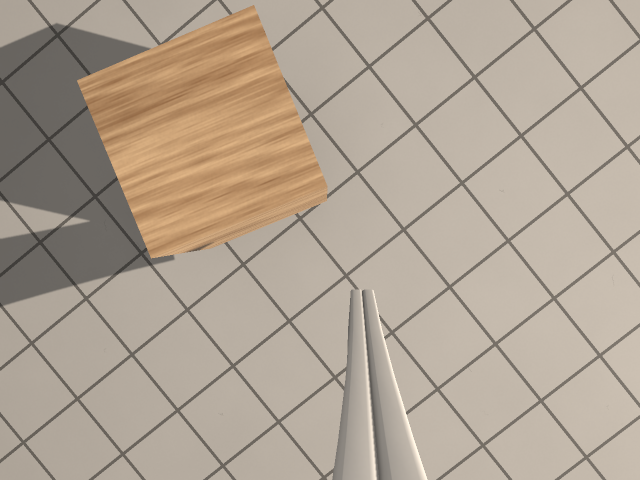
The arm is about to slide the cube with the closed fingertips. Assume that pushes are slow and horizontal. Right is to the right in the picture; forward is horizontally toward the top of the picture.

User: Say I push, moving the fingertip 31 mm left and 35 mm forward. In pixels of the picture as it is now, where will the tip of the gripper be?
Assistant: (254, 187)

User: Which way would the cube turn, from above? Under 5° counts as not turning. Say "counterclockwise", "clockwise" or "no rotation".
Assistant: no rotation

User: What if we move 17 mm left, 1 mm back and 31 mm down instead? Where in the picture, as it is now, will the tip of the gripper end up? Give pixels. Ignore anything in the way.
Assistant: (307, 291)

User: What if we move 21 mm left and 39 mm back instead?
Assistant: (288, 439)

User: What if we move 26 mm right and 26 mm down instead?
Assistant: (426, 291)

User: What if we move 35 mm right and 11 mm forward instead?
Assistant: (483, 268)

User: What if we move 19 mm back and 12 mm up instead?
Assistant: (364, 389)

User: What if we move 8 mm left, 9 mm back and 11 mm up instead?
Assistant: (331, 349)
